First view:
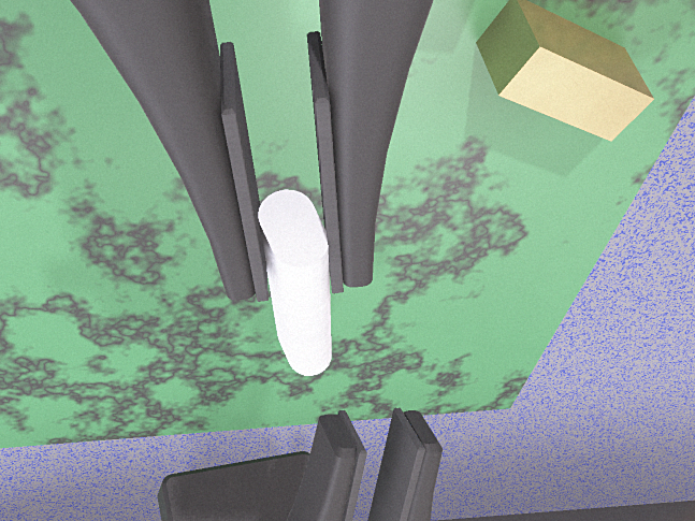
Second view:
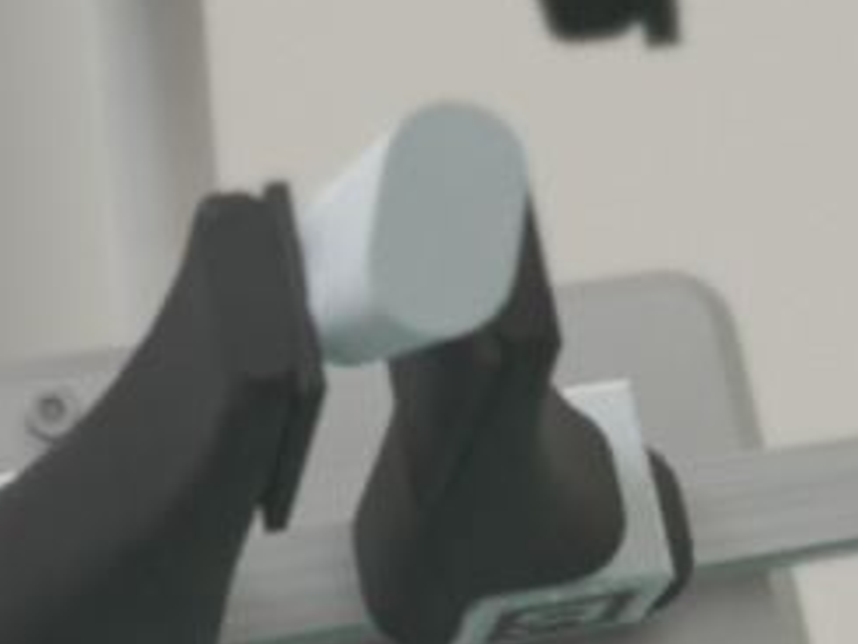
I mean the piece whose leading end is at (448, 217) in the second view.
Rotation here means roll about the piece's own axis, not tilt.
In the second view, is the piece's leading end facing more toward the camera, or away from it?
toward
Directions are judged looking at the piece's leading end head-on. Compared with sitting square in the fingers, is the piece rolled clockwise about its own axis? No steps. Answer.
yes
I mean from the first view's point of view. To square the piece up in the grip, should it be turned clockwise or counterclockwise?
clockwise
